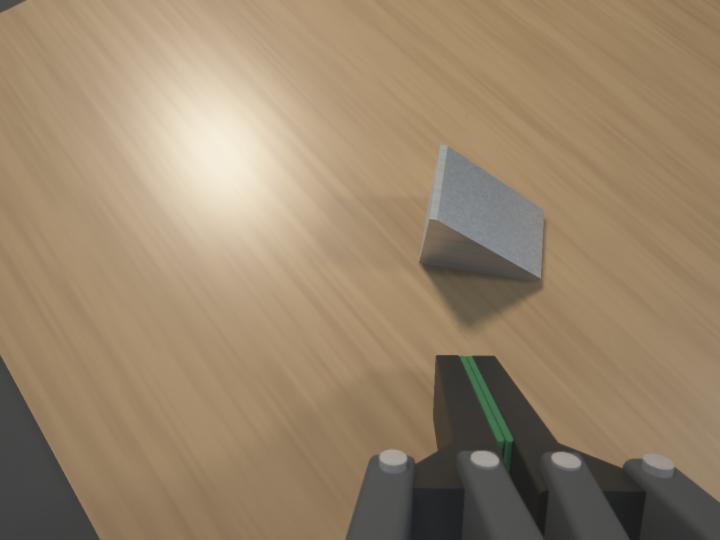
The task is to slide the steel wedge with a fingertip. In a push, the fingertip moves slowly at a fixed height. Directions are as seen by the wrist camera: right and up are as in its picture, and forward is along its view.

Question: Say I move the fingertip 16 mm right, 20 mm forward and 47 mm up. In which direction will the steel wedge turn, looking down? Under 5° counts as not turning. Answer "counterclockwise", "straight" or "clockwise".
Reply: counterclockwise

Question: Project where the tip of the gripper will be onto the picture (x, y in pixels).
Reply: (501, 219)

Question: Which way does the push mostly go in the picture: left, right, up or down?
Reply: up
